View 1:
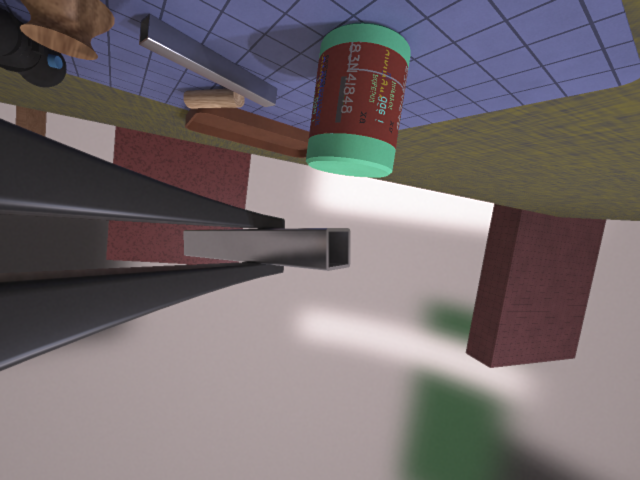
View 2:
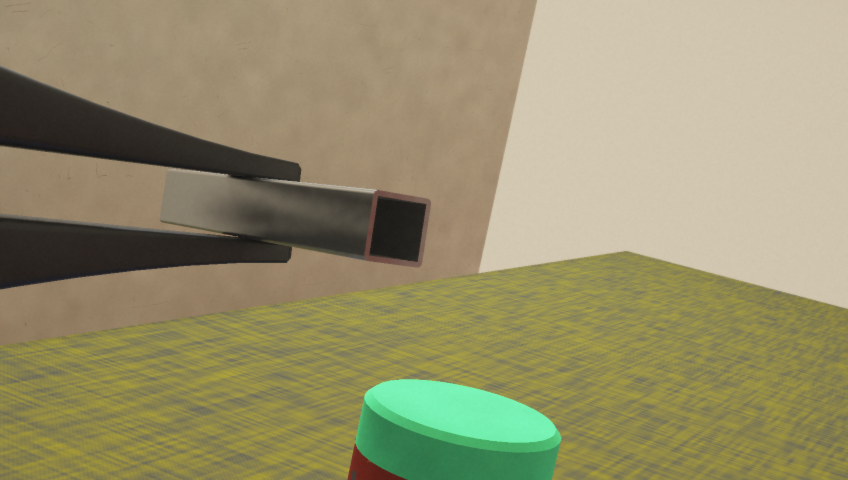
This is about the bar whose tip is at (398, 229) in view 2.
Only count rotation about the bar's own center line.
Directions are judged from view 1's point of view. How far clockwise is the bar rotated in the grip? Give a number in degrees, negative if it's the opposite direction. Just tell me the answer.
-2
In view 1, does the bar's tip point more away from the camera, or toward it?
away
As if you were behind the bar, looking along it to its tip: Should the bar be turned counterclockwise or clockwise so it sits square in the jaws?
clockwise
